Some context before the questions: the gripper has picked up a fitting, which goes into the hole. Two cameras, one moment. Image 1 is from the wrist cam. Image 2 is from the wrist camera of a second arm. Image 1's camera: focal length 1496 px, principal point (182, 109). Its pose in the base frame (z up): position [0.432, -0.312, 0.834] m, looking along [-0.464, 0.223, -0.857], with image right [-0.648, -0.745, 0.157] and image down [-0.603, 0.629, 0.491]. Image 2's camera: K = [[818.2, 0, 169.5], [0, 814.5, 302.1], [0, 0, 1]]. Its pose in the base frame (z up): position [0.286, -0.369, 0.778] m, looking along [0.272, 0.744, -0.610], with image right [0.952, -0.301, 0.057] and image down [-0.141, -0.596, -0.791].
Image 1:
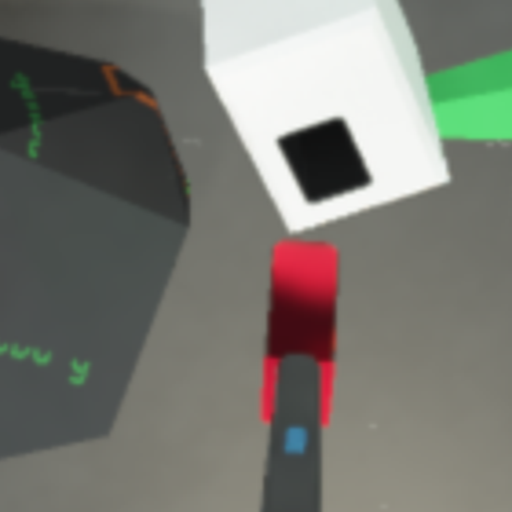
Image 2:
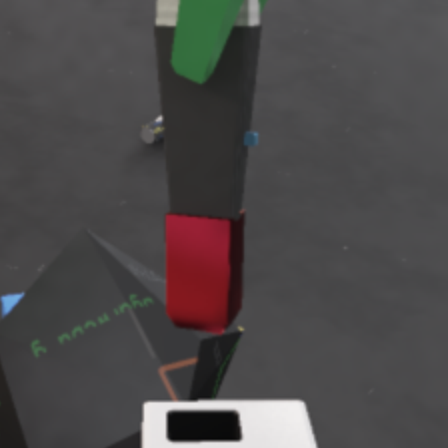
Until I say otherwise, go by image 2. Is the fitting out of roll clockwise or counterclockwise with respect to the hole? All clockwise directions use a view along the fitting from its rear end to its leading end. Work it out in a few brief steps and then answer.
Across its leading end, its midline runs from (181, 321) to (227, 328)
Matched to the hole, that would run from (179, 325) to (228, 324)
So it's rolled about 24° clockwise
So: Clockwise

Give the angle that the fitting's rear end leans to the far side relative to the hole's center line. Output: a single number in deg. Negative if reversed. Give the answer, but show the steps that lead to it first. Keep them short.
Leading end at (204, 324)
30 mm back along its center line: (206, 146)
If it were straight, that would be at (208, 152)
The difference has a component of 7.3 px to the far side
At about 1.89 px/mm, that's 7.3 / 1.89 = 3.9 mm
Its rear end leans asin(3.9 / 30) = 7° that way, so its leading end points to the near side
So: 7

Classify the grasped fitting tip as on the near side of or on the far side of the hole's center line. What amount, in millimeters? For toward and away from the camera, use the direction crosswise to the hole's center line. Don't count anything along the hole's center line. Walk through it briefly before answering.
Image 2: leading end at (204, 324), hole at (203, 425)
Image 1: leading end at (304, 265), hole at (324, 161)
Let g be the gap along the axis, d the offset away from image 2's camera, and s the offset to the right in image 2
s ≈ -0.3 mm
In image 2 it looks 16.8 mm out along the axis: 0.81 g + 0.59 d = 16.8
In image 1 it looks -4.2 mm across the axis (right is positive): -0.98 d - 0.18 s = -4.2
Solving: g = 17.6 mm, d = 4.3 mm
So: Far side, 4.3 mm

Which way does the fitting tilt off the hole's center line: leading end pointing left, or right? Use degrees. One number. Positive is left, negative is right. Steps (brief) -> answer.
Leading end at (204, 324)
30 mm back along its center line: (206, 146)
If it were straight, that would be at (208, 152)
The difference has a component of 2.1 px left
At about 6.51 px/mm, that's 2.1 / 6.51 = 0.3 mm
Its rear end leans asin(0.3 / 30) = 1° that way, so its leading end points right
So: -1
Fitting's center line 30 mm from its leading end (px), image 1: (292, 471)
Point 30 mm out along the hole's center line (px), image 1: (349, 328)
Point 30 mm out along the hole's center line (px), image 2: (207, 269)
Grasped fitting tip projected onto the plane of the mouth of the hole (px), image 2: (202, 410)
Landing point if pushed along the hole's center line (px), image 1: (293, 172)
